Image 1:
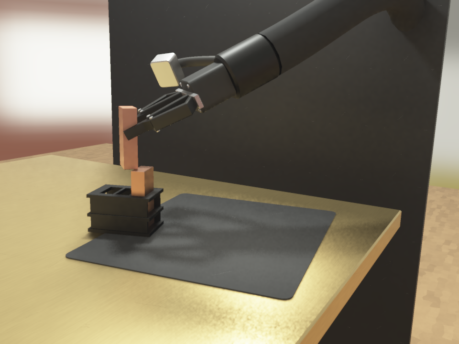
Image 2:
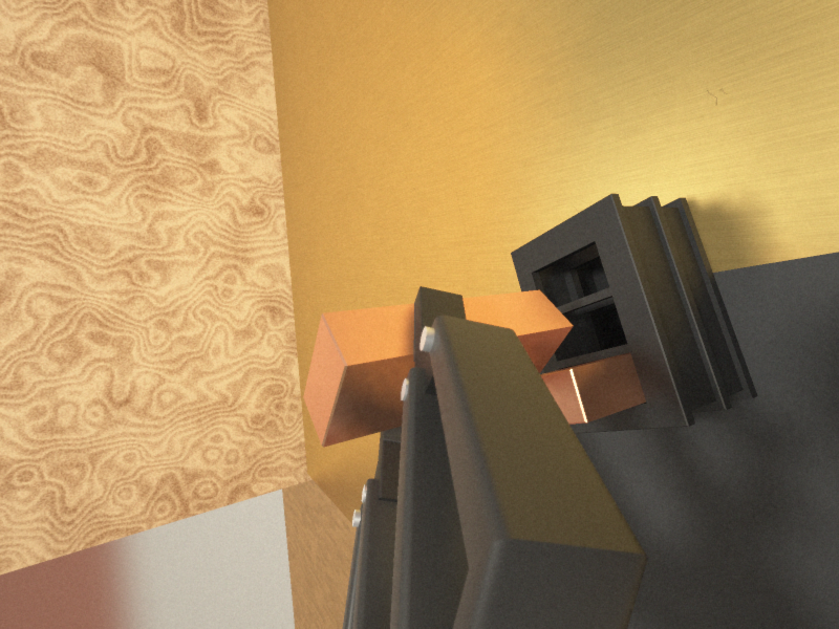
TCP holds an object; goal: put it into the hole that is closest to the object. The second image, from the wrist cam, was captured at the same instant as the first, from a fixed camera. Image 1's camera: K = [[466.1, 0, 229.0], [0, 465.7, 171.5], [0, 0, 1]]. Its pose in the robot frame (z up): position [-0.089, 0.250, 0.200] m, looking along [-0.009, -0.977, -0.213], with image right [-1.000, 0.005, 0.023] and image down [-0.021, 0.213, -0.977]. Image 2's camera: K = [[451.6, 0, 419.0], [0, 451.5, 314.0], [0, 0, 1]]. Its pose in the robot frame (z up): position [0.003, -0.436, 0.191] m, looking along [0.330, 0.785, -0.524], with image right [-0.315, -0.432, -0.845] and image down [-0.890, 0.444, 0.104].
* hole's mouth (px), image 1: (127, 191)
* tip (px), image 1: (128, 166)
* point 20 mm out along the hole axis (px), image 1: (126, 176)
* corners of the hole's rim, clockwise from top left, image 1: (115, 194), (125, 187), (138, 188), (128, 195)
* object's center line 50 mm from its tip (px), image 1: (128, 127)
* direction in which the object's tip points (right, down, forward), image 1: [-0.02, 0.98, 0.21]
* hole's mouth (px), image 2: (582, 330)
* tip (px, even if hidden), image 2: (533, 342)
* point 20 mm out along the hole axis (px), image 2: (546, 337)
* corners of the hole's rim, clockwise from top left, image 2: (544, 319), (612, 295), (627, 344), (557, 361)
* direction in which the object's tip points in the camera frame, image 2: [0.85, -0.10, 0.52]
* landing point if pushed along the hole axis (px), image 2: (592, 331)
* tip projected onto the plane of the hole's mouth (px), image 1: (129, 190)

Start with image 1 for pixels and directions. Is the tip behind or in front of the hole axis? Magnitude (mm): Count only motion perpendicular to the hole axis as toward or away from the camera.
behind, 3 mm

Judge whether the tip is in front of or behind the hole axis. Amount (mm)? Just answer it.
behind, 3 mm

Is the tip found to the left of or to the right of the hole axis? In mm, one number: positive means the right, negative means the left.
+3

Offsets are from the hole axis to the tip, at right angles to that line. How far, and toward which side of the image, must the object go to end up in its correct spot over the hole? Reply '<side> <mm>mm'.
left 3mm

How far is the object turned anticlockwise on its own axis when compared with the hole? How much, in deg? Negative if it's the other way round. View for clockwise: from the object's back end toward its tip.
+31
